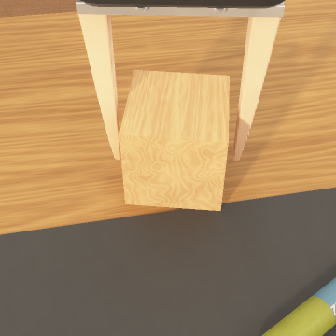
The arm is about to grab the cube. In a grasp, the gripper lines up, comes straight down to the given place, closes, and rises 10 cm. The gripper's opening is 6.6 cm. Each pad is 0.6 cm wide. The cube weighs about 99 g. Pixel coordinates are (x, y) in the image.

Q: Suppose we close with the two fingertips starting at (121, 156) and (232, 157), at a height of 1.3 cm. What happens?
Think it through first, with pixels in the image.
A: Way in: clear.
The fingers overlap it by 4.2 cm from their tips.
Width at the pads: 5.5 cm
Once gripped, the pads press on it about 5° from head-on.
Weight: about 99 g
Center of mass: (177, 140), 0.0 cm horizontally from the middle of where it's gripped
The pads can hold that.
Answer: It's held firmly, and lifts cleanly.
